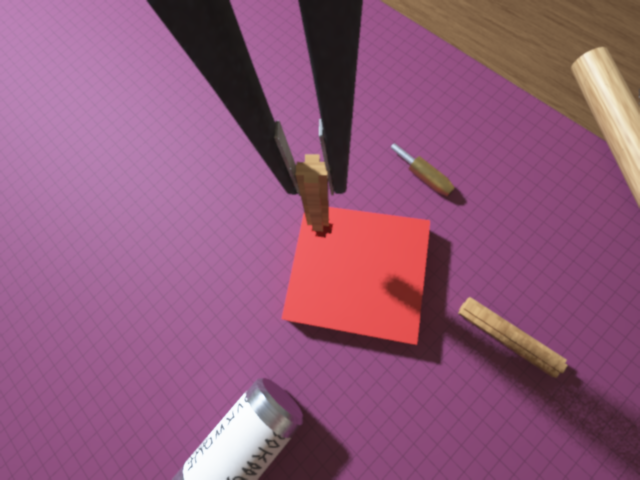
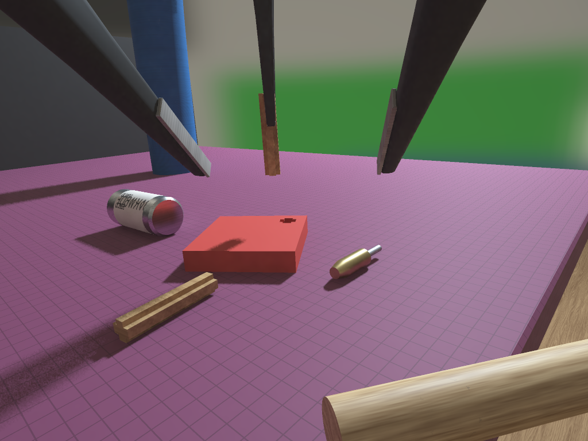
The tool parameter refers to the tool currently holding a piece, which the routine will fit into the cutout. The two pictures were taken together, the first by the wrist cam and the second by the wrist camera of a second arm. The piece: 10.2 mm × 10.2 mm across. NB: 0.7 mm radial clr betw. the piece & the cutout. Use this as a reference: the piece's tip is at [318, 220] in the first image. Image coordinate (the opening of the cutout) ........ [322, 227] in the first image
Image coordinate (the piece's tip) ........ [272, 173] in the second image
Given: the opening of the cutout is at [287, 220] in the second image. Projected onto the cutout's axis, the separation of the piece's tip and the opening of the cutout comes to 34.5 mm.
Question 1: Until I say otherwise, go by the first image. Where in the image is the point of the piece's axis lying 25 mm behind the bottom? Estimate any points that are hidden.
[315, 200]
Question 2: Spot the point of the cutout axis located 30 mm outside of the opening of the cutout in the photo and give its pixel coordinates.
[315, 208]
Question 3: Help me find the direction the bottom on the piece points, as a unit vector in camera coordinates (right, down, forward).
[0.04, 0.27, 0.96]
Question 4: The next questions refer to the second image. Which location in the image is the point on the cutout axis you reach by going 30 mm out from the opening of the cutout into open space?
[285, 179]
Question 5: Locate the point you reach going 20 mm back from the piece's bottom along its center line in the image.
[270, 144]
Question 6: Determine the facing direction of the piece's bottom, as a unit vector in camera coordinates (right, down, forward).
[0.05, 0.92, 0.38]
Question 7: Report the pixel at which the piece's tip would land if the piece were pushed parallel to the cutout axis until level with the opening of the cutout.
[276, 221]
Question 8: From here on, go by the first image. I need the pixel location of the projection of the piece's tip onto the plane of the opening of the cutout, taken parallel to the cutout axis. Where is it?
[325, 241]
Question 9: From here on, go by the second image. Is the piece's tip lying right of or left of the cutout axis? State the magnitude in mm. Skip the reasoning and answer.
left, 8 mm
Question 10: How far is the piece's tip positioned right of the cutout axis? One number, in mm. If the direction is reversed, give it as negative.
-8
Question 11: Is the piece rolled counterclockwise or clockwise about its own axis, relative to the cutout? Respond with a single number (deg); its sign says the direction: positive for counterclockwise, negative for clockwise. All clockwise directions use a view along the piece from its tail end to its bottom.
9
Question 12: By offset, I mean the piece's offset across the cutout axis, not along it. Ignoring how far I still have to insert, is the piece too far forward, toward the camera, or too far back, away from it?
It's too far forward.
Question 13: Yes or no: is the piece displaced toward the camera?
Yes
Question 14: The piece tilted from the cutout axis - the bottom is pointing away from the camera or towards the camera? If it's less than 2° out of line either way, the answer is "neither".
away
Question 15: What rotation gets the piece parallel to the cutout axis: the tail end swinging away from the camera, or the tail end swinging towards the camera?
away
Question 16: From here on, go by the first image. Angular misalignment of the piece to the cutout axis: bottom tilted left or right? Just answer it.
left
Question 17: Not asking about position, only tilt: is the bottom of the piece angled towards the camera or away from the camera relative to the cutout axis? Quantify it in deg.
away, 2°
